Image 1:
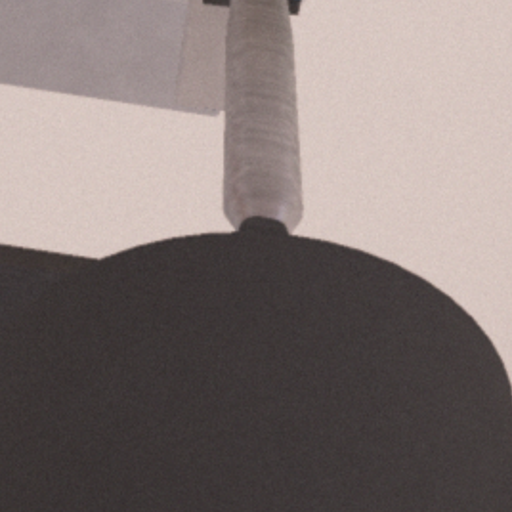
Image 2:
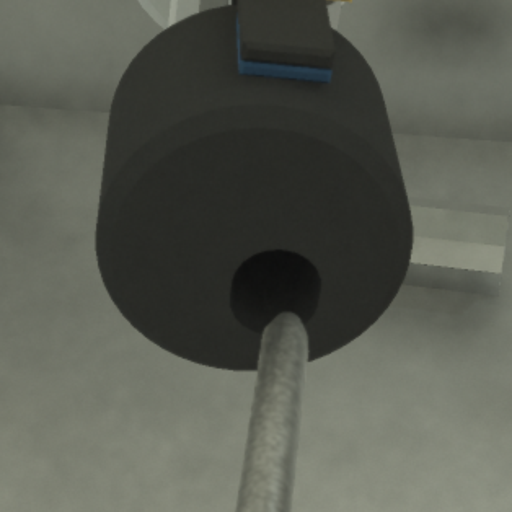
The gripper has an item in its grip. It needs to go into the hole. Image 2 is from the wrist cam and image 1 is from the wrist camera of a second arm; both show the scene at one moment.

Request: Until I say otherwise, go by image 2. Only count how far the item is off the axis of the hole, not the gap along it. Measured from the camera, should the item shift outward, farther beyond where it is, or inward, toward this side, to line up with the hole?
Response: Outward
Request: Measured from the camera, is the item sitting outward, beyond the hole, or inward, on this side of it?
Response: Inward
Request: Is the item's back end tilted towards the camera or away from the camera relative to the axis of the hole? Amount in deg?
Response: 1° towards
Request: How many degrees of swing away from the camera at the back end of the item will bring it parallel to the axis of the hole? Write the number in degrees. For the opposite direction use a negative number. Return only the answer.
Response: +1
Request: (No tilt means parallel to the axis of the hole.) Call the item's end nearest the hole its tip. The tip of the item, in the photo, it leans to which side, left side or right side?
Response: right
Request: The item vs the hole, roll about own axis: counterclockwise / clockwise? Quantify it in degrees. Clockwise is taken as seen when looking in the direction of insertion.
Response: 13° counterclockwise
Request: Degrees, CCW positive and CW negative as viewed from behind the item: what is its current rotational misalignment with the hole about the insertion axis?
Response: 13°
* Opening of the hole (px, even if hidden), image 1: (174, 375)
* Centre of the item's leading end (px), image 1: (263, 232)
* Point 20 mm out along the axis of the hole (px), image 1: (184, 223)
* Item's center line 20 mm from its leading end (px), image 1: (261, 126)
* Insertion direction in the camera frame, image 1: [-0.03, 0.58, -0.82]
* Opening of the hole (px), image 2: (275, 293)
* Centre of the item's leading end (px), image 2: (288, 326)
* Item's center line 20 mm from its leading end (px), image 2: (275, 420)
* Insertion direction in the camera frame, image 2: [-0.01, -0.59, 0.81]
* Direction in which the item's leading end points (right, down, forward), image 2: [0.12, -0.58, 0.81]
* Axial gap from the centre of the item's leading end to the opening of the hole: 19.2 mm
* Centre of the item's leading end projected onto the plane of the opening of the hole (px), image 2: (281, 250)
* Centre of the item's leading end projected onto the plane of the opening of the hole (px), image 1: (262, 379)
